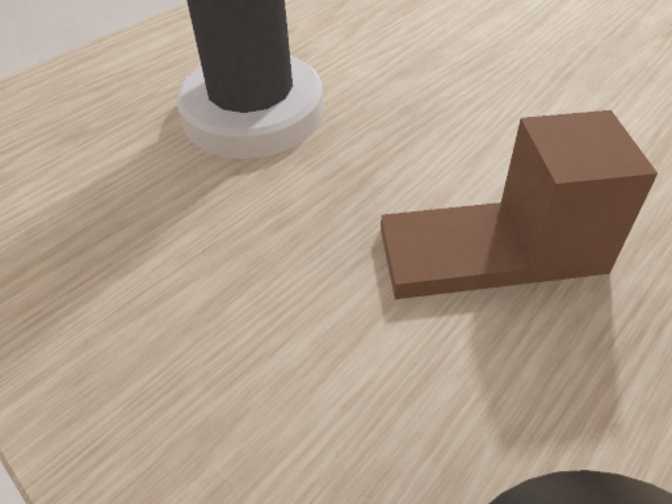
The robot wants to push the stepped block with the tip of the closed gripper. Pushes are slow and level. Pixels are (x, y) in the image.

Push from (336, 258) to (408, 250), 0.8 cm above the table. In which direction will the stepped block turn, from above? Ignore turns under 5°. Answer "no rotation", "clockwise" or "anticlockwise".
no rotation
